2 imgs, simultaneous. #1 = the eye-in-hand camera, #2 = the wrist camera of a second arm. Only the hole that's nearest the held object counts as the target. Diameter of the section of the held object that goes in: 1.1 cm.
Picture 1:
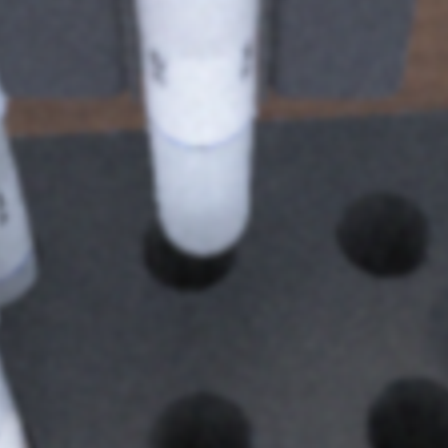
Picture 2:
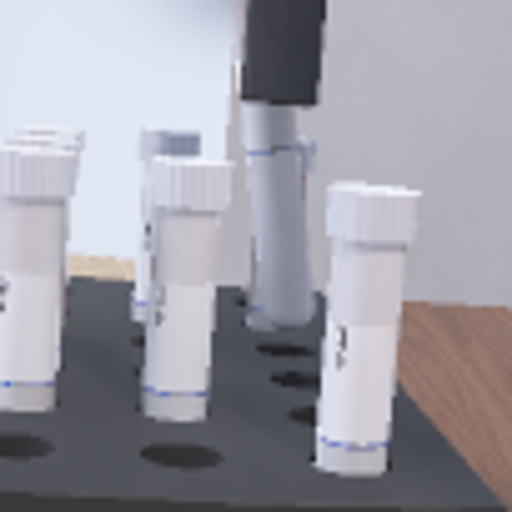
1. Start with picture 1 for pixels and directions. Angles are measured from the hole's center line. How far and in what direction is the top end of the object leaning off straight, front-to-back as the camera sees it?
11° toward the camera

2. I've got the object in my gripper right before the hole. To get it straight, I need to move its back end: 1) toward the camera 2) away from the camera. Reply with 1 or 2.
2

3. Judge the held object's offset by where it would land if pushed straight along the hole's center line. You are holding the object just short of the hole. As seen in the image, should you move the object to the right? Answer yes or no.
No

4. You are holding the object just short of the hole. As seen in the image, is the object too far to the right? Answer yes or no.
Yes

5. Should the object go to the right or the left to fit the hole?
It should go to the left.
